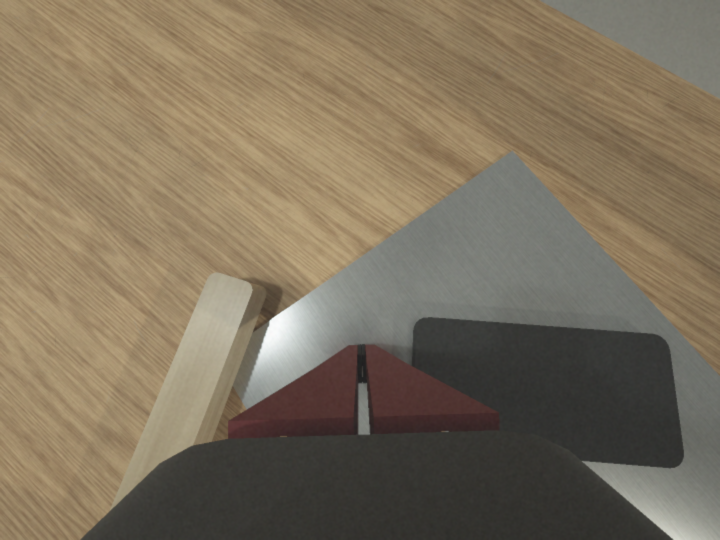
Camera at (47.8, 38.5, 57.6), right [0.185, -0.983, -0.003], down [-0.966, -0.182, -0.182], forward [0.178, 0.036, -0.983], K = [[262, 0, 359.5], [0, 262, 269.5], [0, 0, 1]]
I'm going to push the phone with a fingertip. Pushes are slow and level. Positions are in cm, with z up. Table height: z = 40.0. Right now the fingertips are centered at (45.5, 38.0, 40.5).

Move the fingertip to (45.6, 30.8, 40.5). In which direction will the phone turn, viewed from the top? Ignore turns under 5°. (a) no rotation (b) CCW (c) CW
a
